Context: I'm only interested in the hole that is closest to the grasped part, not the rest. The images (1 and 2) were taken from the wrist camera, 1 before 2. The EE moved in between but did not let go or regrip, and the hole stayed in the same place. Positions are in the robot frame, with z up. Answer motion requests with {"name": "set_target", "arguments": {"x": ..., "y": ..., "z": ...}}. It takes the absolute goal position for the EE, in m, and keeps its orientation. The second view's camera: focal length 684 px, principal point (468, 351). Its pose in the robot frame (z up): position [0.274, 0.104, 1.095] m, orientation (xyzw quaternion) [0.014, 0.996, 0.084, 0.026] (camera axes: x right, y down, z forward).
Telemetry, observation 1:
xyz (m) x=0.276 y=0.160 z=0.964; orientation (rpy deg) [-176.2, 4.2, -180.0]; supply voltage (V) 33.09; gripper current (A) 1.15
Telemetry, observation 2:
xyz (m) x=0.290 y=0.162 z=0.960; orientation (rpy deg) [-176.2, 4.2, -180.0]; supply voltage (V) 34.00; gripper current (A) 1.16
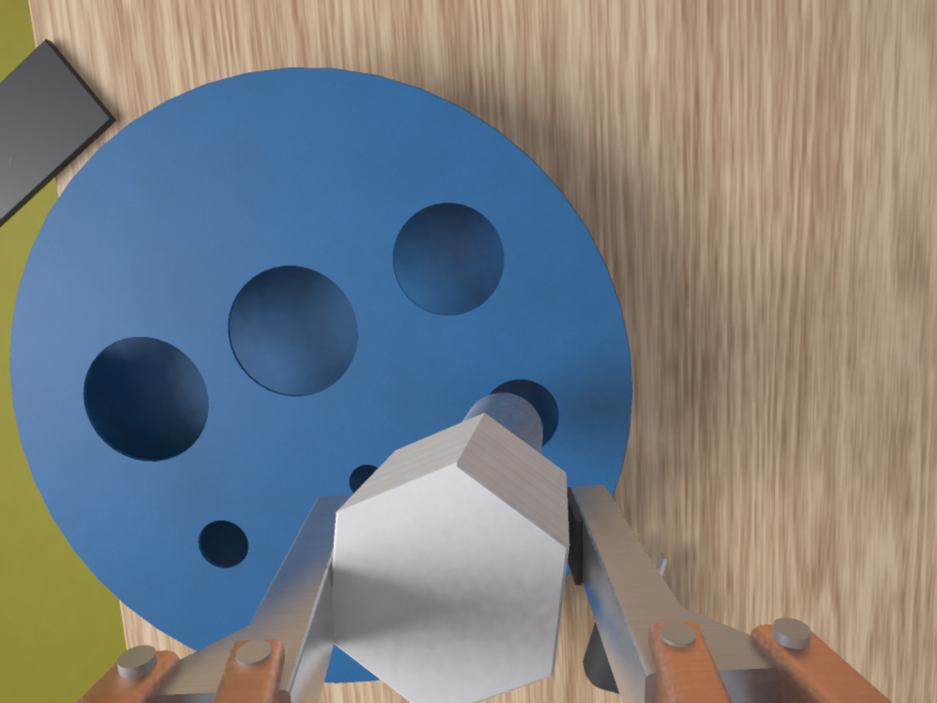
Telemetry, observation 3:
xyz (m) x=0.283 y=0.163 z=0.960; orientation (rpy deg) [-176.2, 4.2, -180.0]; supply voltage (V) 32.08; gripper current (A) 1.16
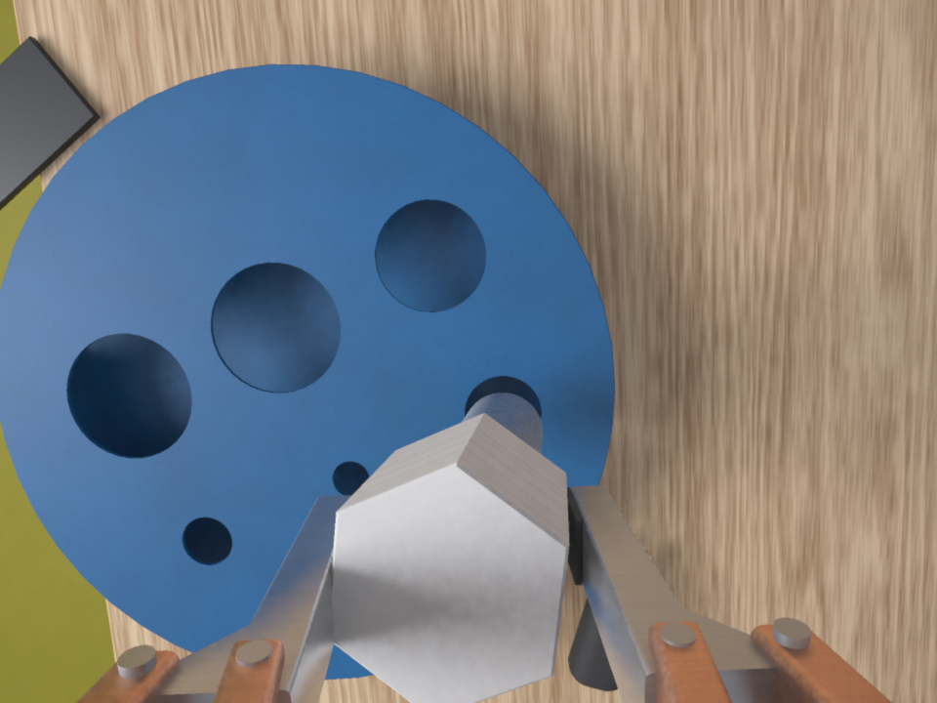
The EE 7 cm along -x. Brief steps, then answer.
Now at x=0.283 y=0.163 z=0.960
Move by x=-0.070 y=0.000 z=0.000
x: 0.283 - 0.070 = 0.213
y: 0.163 + 0.000 = 0.163
z: 0.960 + 0.000 = 0.960
=> {"name": "set_target", "arguments": {"x": 0.213, "y": 0.163, "z": 0.960}}
